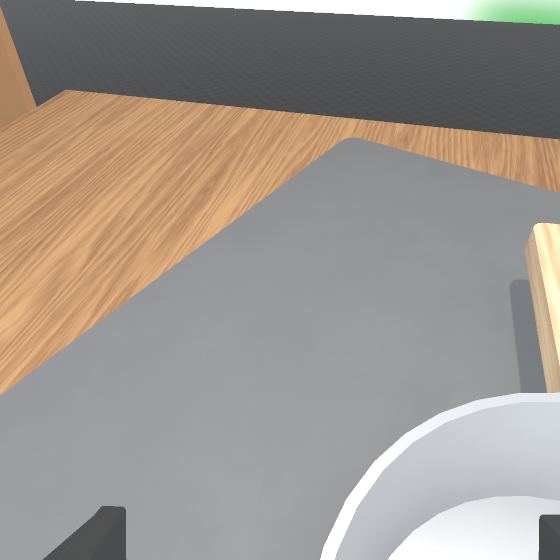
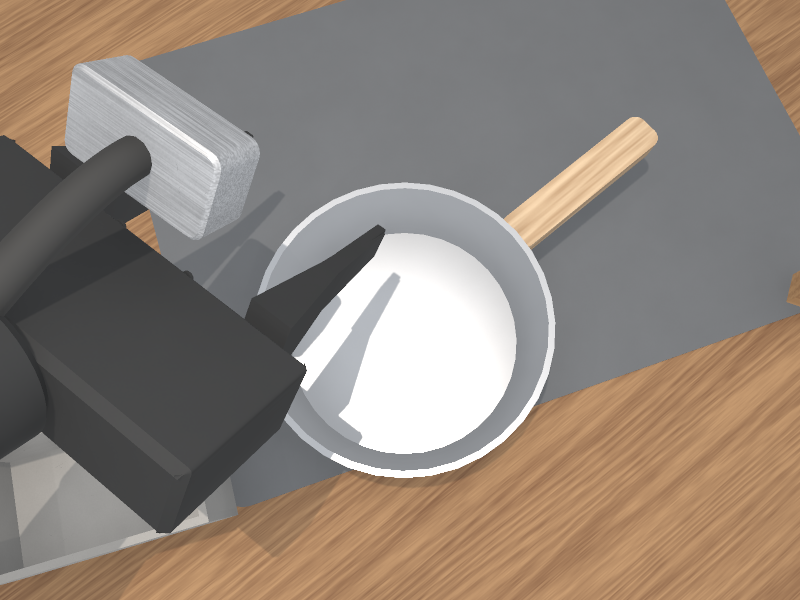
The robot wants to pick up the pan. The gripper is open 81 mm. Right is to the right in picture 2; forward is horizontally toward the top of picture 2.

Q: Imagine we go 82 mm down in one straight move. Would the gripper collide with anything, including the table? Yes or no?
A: Yes
